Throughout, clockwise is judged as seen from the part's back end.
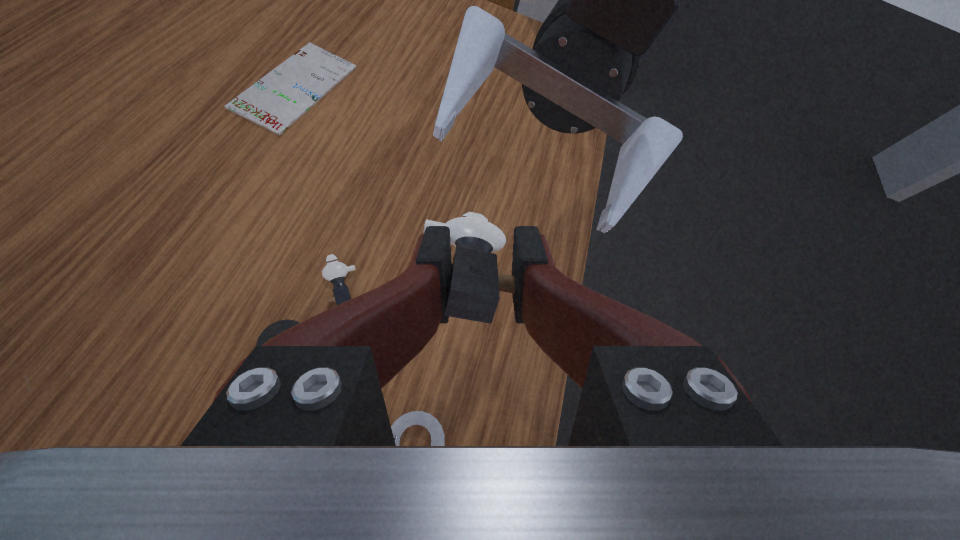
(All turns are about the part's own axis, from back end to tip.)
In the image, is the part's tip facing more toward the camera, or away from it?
Away

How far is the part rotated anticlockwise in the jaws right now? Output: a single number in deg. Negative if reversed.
-13

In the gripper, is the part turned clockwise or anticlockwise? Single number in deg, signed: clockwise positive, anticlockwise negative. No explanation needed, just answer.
+13
